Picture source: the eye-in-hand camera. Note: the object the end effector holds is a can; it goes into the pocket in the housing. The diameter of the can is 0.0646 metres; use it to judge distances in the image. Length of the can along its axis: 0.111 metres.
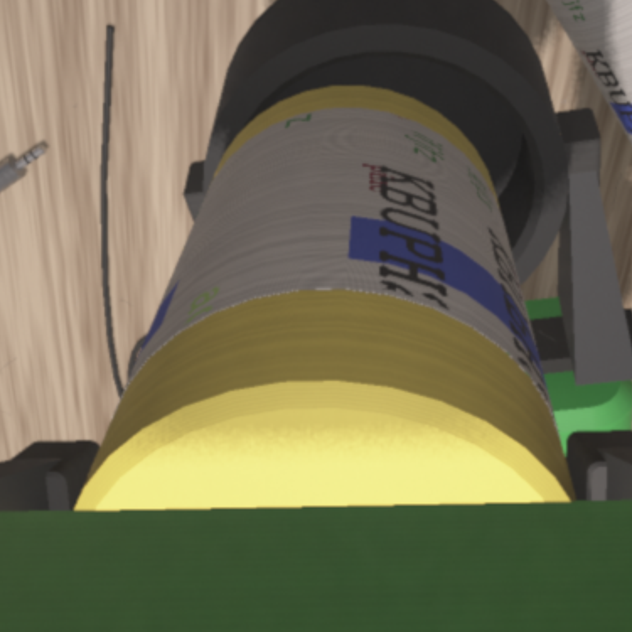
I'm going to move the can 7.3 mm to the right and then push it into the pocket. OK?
No. Swing the can's tail end 11° away from the viewer, pivoting on its leading end. Then make that move, and push it straight in.
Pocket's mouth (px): (386, 202)
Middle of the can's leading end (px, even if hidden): (353, 229)
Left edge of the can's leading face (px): (217, 225)
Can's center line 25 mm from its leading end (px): (350, 281)
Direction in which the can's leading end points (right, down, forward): [-0.01, -0.56, 0.83]
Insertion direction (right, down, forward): [-0.01, -0.72, 0.70]
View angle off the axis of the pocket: 34°
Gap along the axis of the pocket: 11.1 mm
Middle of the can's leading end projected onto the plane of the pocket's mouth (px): (354, 200)
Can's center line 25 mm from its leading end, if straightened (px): (350, 301)
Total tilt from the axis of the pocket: 11°
